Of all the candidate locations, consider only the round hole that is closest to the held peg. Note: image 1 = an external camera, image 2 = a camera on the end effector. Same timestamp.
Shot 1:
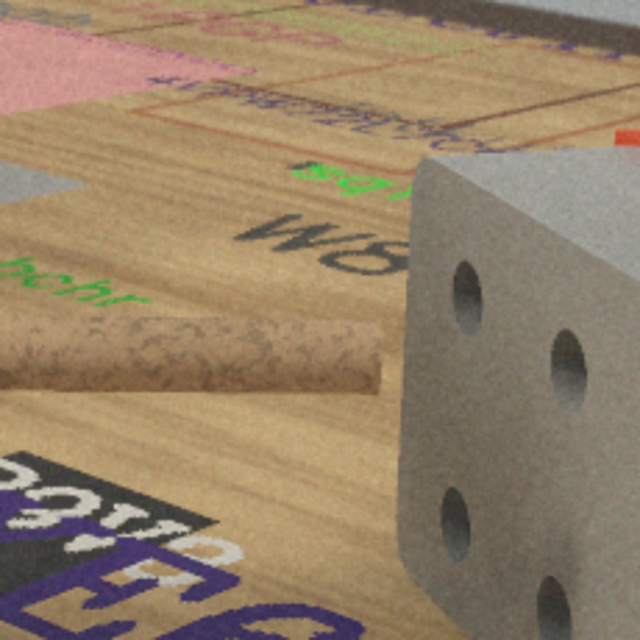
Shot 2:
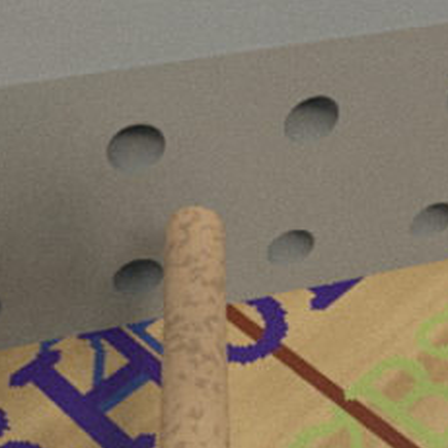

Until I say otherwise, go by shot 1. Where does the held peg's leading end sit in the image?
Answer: (379, 357)
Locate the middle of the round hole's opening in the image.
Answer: (568, 371)
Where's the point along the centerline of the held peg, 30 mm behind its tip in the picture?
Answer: (87, 353)
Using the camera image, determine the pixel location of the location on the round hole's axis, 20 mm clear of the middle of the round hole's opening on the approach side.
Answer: (400, 388)
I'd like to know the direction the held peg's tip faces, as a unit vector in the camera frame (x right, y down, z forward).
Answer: [0.98, 0.05, 0.20]
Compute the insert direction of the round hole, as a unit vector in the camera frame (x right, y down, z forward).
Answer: [0.88, -0.01, 0.47]
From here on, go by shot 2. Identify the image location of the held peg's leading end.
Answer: (194, 228)
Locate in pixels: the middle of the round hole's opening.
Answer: (136, 148)
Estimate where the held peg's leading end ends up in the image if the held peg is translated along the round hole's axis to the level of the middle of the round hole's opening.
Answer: (150, 122)
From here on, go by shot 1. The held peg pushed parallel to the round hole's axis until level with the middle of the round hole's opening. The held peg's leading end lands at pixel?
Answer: (579, 338)
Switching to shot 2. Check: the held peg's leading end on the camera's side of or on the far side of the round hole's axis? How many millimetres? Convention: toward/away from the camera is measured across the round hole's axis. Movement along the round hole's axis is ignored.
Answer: Camera's side, 3.7 mm
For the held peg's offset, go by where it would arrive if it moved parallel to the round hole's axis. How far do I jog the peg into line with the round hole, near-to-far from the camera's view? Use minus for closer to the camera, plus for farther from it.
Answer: +3.7 mm
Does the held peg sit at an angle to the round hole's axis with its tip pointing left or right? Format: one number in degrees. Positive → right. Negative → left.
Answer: 16
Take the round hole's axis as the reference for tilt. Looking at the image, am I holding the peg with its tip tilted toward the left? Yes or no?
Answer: No
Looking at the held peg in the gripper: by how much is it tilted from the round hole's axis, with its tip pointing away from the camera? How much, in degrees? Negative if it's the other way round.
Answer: 6
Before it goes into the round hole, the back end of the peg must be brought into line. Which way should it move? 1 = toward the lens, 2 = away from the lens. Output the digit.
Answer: 2
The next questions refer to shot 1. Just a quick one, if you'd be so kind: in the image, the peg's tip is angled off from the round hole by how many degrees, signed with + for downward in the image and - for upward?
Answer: +6°
